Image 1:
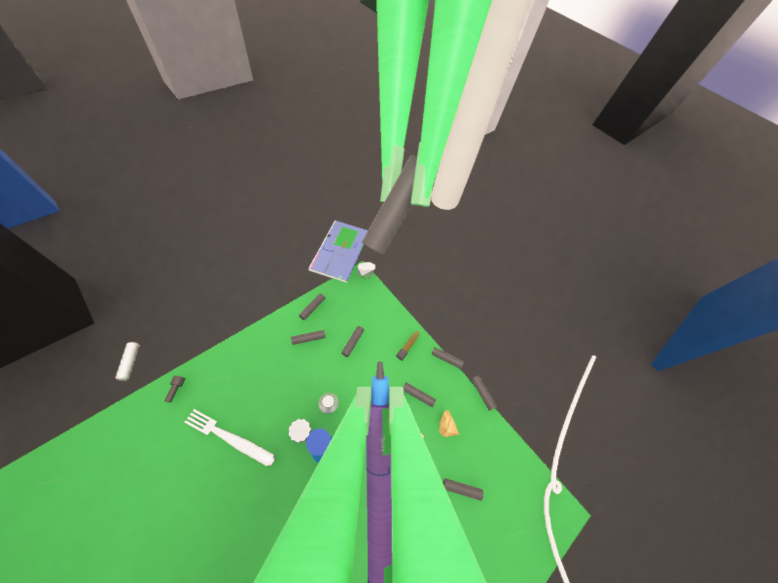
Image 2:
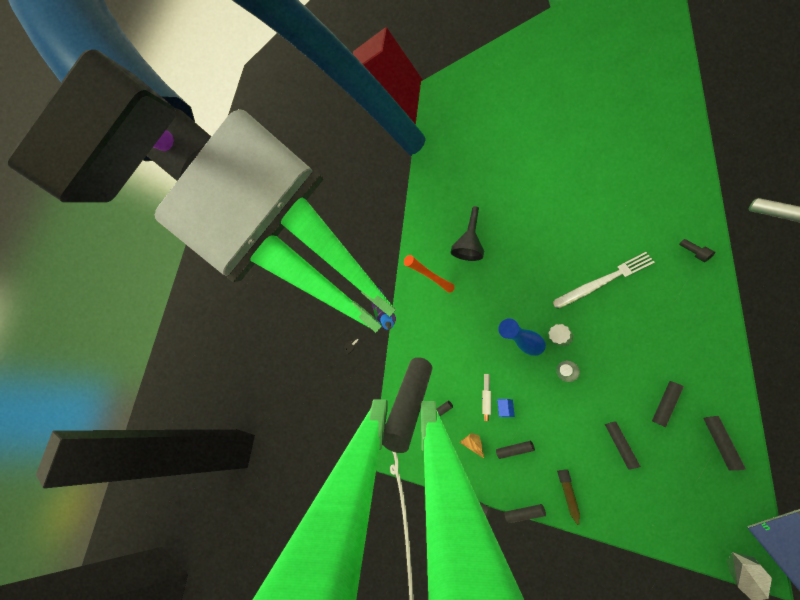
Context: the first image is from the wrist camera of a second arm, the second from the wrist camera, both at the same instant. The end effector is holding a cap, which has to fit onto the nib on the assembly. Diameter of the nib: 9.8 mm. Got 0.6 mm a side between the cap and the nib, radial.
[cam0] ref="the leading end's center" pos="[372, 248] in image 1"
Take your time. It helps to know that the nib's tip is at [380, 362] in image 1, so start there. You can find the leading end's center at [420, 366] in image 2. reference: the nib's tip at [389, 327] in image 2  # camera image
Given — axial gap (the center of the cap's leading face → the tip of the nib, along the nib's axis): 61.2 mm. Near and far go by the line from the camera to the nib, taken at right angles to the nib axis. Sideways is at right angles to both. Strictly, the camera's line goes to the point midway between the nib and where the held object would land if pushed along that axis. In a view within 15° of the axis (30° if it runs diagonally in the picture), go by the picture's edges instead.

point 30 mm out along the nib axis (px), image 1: [379, 306]
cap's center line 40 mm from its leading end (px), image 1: [409, 183]
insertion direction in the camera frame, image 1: [0.01, 1.00, 0.07]
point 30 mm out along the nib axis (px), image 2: [395, 341]
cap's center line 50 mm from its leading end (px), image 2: [395, 439]
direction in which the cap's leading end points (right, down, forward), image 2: [0.28, -0.52, 0.81]
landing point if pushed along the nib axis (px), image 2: [403, 332]
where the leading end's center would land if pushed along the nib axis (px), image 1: [373, 356]
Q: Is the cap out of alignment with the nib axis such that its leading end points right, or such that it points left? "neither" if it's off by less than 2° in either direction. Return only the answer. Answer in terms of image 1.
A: left
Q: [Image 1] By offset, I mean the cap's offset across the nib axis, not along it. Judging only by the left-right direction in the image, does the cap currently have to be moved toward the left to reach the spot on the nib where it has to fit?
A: No
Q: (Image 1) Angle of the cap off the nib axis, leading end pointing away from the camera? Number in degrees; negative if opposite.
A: 8
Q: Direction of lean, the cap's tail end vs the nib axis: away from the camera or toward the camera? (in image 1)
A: toward
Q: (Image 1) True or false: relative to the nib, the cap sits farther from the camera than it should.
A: True
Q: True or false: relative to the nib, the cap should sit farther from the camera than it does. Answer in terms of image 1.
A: False
